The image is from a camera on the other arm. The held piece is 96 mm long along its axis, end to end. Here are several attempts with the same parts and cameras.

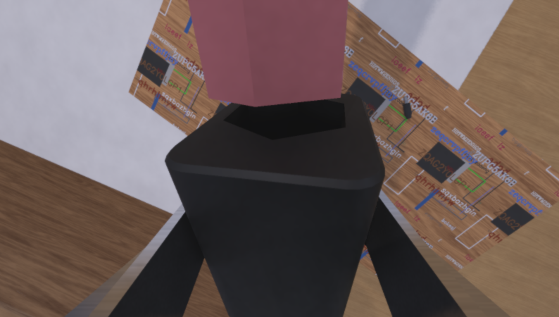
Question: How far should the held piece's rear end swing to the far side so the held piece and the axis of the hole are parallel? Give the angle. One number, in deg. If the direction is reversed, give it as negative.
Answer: -6
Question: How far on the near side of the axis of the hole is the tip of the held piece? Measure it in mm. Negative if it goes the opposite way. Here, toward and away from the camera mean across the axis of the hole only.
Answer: 1.7
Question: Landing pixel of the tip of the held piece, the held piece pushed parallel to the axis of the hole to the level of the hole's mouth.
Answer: [281, 113]

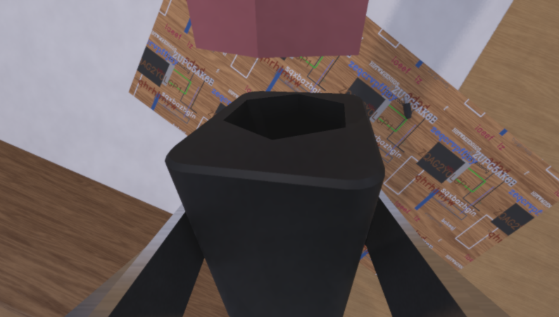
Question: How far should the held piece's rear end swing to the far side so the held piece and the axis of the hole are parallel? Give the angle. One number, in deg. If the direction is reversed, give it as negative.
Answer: 0
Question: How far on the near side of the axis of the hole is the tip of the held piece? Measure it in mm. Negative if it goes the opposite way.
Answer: 5.5
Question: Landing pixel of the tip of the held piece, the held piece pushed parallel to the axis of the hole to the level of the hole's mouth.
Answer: [284, 117]
